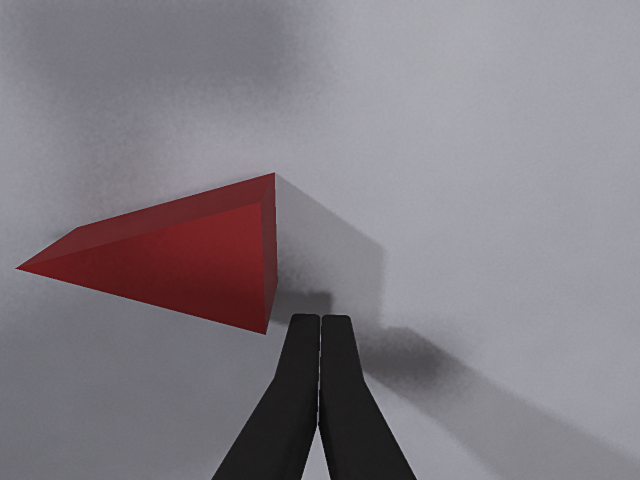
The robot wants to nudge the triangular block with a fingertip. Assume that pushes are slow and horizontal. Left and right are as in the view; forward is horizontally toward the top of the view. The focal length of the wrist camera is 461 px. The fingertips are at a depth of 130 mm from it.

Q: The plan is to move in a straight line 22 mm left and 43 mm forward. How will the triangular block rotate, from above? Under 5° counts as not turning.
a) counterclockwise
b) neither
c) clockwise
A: a

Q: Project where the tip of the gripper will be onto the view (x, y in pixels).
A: (231, 190)
